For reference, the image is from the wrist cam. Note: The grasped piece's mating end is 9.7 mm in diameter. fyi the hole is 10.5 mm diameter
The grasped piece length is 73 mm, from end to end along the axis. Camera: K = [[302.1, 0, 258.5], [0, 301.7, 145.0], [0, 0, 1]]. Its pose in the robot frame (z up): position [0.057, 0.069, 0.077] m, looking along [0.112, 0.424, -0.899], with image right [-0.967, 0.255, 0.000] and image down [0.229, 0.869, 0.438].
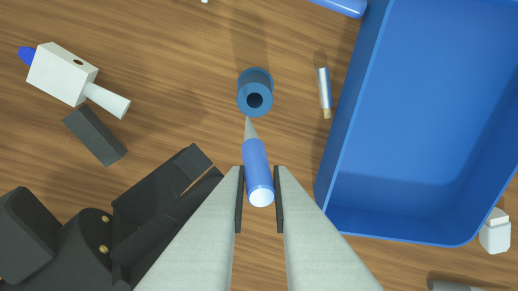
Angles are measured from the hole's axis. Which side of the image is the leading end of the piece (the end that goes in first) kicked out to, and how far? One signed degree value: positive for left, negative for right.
7.0°

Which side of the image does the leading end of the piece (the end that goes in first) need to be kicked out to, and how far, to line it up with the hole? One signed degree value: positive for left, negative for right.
-7.0°

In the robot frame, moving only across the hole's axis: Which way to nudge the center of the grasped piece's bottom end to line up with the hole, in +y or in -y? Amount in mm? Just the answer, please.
-y, 6.6 mm

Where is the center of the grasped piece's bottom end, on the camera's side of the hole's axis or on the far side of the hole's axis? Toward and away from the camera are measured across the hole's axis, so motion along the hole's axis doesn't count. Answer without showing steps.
far side

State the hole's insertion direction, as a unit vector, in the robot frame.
[0.00, 0.00, -1.00]

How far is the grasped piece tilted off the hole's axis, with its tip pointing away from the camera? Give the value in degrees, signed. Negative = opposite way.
-5.8

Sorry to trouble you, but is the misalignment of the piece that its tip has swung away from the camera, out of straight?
No

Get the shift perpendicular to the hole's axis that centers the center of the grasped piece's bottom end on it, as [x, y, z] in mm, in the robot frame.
[-6.2, -6.6, 0.0]
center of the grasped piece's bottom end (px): (247, 117)
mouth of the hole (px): (254, 100)
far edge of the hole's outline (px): (254, 108)
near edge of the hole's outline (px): (255, 92)
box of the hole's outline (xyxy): [246, 92, 262, 108]
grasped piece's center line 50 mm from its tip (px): (256, 165)
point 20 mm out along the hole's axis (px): (254, 111)
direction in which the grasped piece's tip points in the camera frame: [-0.11, -0.53, 0.84]
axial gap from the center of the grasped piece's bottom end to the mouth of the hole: 9.1 mm
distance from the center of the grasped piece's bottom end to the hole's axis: 9.1 mm
